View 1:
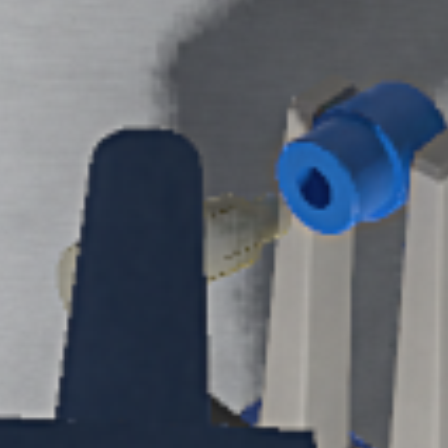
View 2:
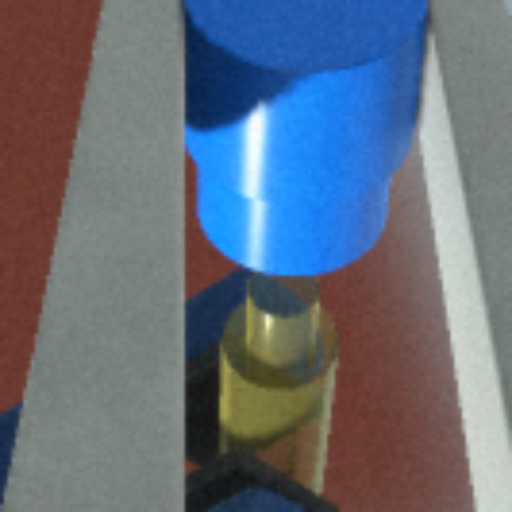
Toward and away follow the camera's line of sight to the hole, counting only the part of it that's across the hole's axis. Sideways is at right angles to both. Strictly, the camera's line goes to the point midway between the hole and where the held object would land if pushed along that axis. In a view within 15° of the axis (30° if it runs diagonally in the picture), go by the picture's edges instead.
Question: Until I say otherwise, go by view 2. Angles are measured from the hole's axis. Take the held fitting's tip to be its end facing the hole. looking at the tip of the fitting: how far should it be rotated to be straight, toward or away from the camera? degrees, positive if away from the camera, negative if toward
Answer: +10°
